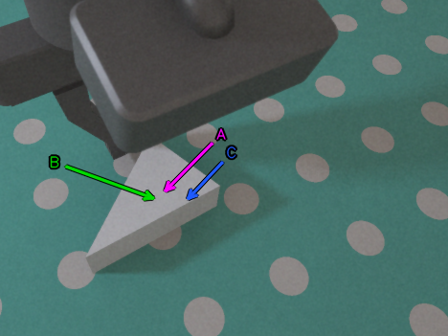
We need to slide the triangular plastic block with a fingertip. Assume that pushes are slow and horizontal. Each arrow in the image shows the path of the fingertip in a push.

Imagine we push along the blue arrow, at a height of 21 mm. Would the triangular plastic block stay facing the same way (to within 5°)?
No.
